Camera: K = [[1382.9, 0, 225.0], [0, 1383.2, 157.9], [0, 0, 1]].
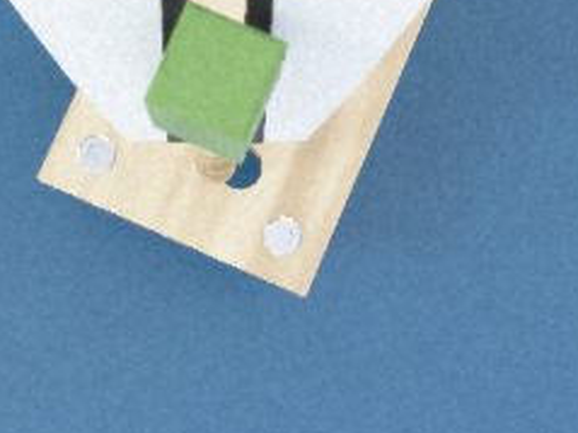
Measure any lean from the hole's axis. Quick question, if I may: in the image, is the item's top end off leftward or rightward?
It is off 2° leftward.
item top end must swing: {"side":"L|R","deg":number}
{"side":"R","deg":2}
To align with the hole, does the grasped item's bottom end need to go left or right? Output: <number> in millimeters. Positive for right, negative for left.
3
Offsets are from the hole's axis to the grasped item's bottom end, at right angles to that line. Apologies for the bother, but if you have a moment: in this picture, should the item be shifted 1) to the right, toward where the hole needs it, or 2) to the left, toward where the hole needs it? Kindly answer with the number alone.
1
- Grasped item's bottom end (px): [215, 164]
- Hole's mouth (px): [240, 166]
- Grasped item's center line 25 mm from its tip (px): [215, 139]
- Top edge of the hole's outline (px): [240, 143]
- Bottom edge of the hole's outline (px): [240, 189]
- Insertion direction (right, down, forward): [-0.05, 0.11, 0.99]
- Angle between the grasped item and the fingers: 27°
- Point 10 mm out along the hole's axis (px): [245, 157]
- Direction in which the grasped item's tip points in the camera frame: [-0.01, 0.11, 0.99]
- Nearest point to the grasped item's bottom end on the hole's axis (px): [240, 165]
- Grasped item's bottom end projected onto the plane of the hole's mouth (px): [215, 164]
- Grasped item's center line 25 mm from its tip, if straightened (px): [225, 139]
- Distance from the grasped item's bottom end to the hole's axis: 3 mm
